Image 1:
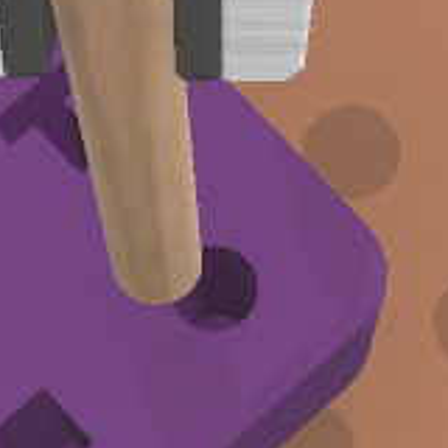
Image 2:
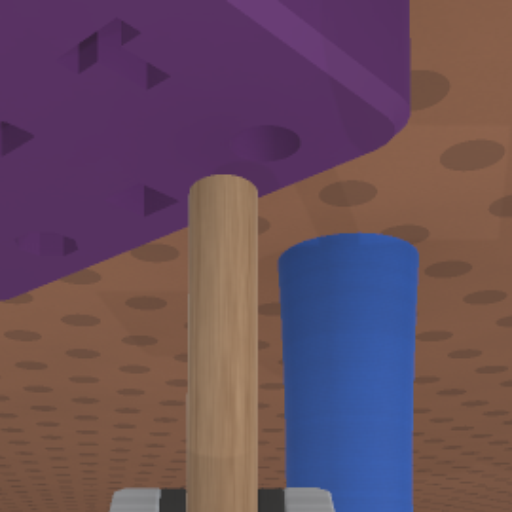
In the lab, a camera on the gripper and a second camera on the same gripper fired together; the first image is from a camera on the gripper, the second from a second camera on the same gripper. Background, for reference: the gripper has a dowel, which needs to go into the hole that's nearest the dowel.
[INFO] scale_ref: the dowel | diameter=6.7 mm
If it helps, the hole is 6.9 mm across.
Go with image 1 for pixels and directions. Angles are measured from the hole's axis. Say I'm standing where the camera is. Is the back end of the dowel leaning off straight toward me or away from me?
Away
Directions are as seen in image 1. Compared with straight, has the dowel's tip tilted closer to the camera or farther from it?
Closer to the camera.
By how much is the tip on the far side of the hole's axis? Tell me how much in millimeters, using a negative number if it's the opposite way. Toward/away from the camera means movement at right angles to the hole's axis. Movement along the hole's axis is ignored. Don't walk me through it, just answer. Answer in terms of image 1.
+1
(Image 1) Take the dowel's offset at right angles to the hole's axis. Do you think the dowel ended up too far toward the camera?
No
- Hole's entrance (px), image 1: [213, 288]
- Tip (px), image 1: [157, 263]
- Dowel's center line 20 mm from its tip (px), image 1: [133, 116]
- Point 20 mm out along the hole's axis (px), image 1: [203, 186]
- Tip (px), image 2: [223, 194]
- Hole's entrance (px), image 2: [265, 144]
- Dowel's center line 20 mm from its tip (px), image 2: [222, 393]
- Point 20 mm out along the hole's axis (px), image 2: [265, 348]
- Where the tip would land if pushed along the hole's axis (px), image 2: [223, 143]
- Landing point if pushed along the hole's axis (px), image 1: [161, 285]
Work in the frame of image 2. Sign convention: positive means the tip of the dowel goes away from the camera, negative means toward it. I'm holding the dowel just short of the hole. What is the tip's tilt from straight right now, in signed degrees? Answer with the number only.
6
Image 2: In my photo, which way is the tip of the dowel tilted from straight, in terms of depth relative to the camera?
Away from the camera
